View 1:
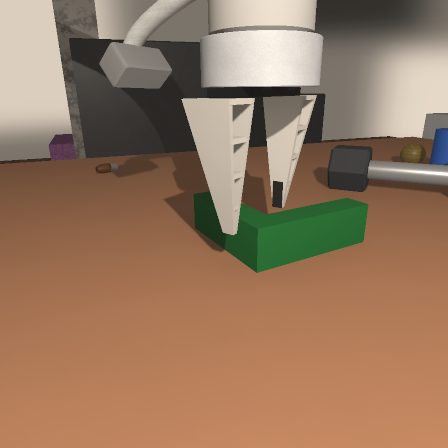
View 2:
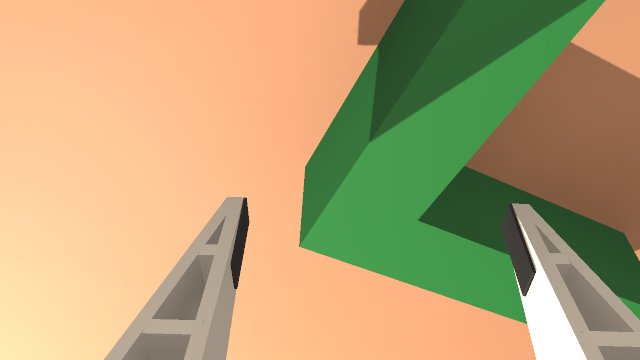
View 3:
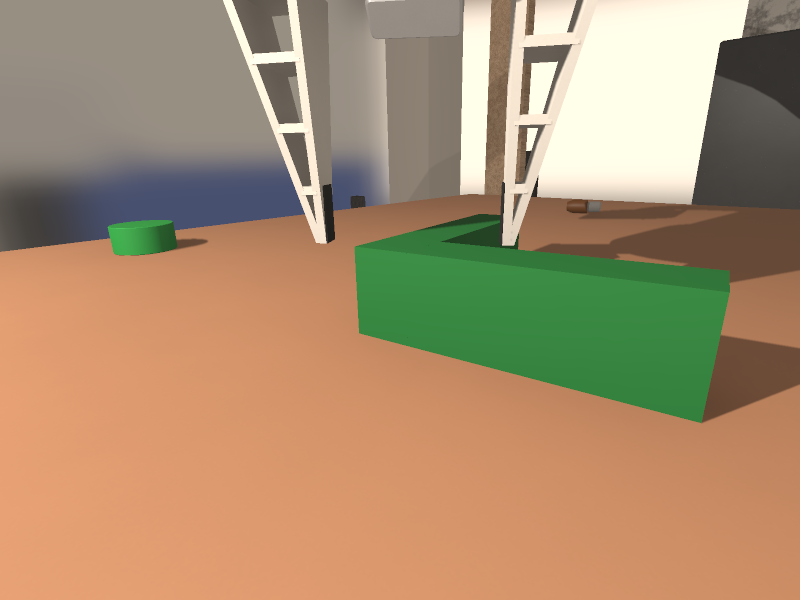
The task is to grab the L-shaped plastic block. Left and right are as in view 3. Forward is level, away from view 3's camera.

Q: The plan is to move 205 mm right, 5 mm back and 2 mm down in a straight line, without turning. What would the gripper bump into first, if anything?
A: The L-shaped plastic block
